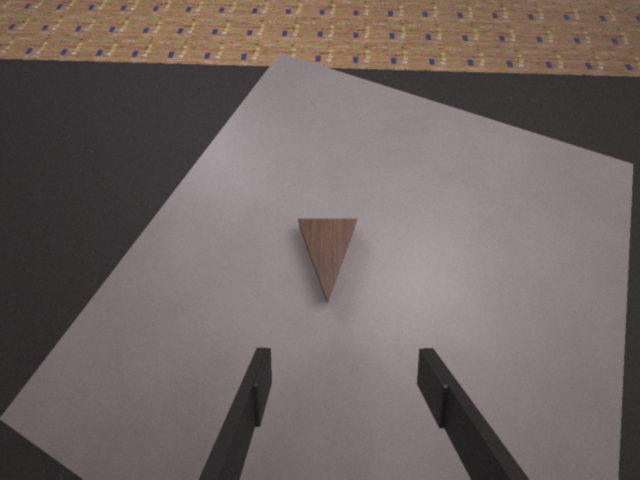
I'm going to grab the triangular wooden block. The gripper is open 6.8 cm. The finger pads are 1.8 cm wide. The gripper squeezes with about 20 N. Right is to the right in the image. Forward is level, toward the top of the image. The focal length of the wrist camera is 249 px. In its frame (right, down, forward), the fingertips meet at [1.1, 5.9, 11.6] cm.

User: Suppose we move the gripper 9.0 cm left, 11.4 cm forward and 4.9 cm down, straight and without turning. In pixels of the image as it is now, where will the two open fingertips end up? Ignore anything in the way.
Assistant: [182, 201] and [265, 201]

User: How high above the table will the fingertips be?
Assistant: 2.7 cm

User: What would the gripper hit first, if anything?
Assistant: Nothing
